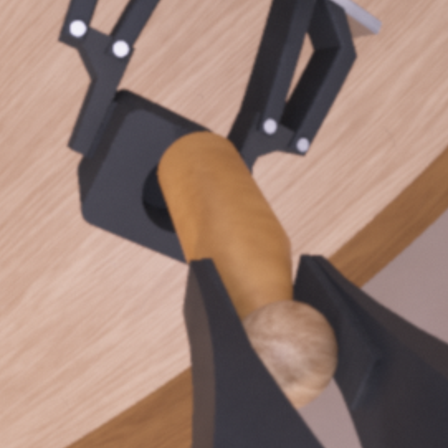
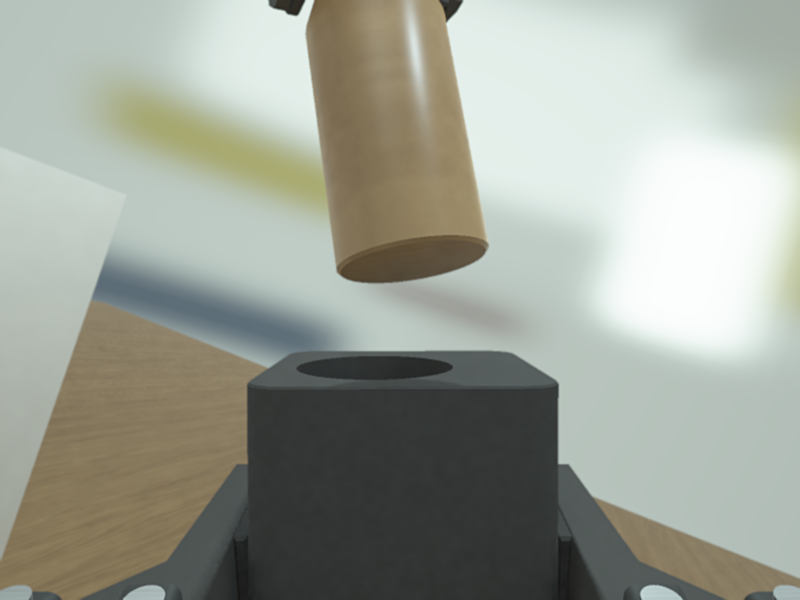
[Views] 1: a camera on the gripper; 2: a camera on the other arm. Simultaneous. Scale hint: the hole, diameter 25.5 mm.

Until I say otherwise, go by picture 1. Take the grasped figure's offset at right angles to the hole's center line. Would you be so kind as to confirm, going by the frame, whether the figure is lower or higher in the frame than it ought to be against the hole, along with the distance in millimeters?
Higher, 13 mm

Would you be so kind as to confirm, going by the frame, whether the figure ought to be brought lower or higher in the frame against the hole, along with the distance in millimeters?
Lower, 13 mm

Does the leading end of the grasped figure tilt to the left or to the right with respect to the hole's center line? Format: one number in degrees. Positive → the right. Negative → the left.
-2.5

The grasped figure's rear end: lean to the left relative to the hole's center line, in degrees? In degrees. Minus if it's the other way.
-2.5

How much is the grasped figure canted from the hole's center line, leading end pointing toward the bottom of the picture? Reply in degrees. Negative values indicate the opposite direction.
-15.2

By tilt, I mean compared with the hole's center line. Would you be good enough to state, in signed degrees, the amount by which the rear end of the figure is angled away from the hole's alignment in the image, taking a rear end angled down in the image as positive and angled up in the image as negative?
+15.2°
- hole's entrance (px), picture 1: [183, 194]
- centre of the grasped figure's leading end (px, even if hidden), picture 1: [198, 167]
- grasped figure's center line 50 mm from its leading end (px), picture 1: [262, 306]
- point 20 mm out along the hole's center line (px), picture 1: [199, 219]
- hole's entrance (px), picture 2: [375, 366]
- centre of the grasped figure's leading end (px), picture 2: [413, 264]
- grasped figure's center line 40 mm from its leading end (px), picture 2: [373, 19]
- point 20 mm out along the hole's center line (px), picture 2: [374, 243]
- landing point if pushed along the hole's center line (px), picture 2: [413, 378]
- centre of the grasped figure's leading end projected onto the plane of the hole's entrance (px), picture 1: [184, 151]

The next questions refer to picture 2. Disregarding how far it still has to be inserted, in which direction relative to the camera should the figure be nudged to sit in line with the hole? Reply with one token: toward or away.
away

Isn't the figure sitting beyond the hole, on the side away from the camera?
No
